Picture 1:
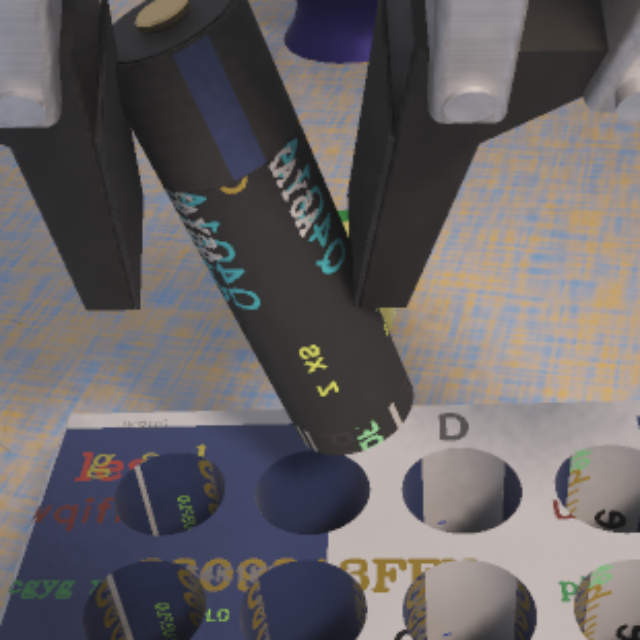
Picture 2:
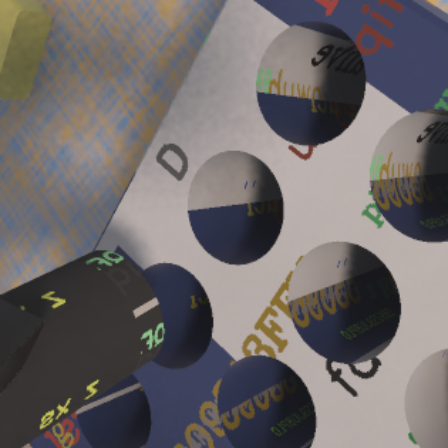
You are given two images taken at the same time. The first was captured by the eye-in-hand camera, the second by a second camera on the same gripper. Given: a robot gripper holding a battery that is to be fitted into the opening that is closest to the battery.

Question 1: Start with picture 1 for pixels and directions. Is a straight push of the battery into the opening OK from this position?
No. Tilt the battery's back end 15° right, pivoting on its tip. Shift the battery 7.9 mm left and 2.3 mm farther from the camera. Then guide it straight in.
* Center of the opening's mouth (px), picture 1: [312, 490]
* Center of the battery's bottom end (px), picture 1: [355, 409]
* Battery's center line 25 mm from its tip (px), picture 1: [295, 285]
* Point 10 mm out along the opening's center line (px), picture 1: [306, 446]
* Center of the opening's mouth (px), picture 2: [168, 316]
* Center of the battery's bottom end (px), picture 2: [119, 306]
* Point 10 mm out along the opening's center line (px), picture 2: [130, 328]
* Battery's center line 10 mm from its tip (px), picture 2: [66, 337]
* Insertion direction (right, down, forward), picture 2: [0.49, -0.07, 0.87]
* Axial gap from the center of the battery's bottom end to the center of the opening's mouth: 18.9 mm
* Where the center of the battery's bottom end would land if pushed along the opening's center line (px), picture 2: [195, 285]
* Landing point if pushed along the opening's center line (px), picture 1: [362, 496]
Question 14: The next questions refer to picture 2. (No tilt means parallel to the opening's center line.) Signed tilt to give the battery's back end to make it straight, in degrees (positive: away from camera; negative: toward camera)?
-10°
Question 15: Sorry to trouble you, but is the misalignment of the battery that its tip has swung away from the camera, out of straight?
No
